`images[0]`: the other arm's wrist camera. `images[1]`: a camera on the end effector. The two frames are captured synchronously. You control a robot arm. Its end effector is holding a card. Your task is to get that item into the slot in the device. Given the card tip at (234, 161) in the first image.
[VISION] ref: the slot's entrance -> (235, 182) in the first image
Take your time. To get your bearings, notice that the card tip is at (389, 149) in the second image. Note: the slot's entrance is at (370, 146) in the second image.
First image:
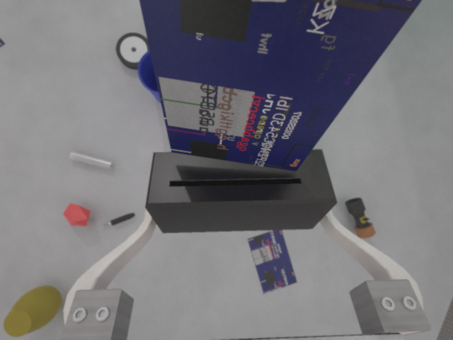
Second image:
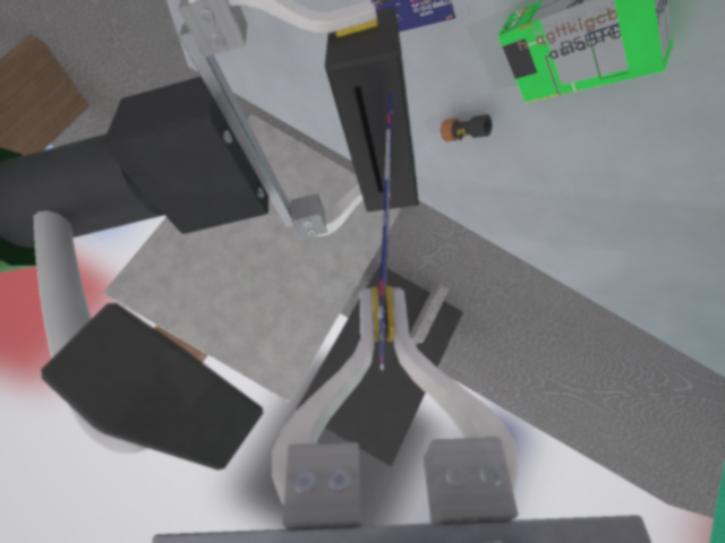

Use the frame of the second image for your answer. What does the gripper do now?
Tilt the card's rear end 3 deg right and 5 deg towards the camera, pivoting on its tip. Roll it 9 deg counterclockwise, as seen from its rear end. Move the card 7.9 mm left and 1.6 mm away from the camera. Then slide it straight in.
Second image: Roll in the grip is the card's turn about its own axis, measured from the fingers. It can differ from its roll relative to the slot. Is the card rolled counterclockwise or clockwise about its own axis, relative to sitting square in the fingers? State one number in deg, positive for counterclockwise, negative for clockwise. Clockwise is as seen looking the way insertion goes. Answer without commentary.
3
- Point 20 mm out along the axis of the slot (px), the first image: (238, 155)
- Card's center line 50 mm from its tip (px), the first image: (256, 63)
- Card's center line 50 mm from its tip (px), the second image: (385, 250)
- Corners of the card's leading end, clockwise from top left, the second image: (388, 95), (391, 95), (390, 189), (388, 189)
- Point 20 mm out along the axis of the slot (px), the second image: (371, 179)
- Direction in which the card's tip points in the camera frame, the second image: [0.06, -0.87, 0.48]
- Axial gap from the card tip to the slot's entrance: 3.9 mm
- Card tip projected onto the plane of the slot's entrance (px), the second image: (389, 143)
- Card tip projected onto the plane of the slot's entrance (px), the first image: (233, 166)
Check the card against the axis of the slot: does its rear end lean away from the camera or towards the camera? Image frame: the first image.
Towards
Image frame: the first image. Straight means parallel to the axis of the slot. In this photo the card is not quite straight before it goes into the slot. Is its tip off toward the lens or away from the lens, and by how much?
Away from the lens, 4°
